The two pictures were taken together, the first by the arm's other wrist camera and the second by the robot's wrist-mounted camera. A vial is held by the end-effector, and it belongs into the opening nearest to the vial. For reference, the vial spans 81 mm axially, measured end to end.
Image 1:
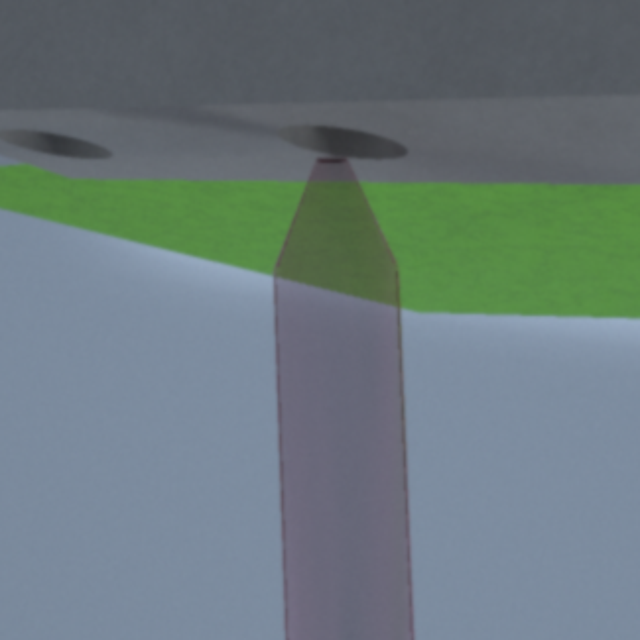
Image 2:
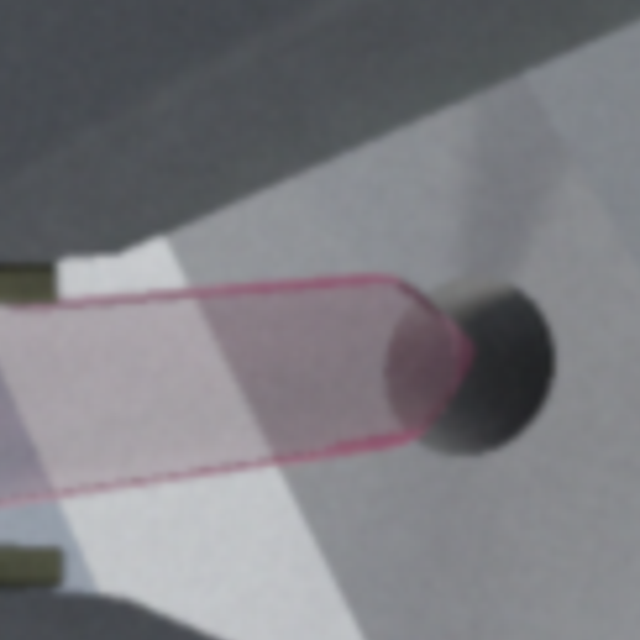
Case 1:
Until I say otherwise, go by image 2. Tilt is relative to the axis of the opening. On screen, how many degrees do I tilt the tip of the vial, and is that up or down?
9°, down
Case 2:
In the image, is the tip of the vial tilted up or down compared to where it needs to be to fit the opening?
up
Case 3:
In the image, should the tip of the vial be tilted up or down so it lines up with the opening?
down
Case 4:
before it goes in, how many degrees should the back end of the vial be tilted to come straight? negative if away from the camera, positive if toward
-4°
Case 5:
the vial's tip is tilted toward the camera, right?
no
